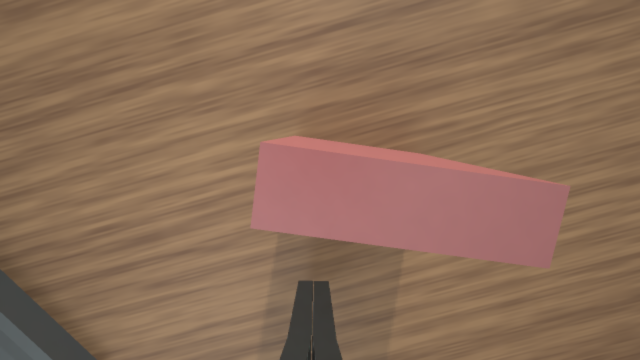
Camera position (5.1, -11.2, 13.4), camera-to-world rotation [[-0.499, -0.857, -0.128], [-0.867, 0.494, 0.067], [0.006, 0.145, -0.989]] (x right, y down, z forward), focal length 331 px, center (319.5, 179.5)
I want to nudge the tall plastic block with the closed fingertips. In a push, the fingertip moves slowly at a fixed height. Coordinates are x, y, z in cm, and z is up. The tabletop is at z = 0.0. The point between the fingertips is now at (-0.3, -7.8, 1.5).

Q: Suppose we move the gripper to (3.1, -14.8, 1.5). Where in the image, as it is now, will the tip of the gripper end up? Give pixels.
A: (435, 128)

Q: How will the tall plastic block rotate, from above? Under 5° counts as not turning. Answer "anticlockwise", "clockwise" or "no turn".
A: anticlockwise
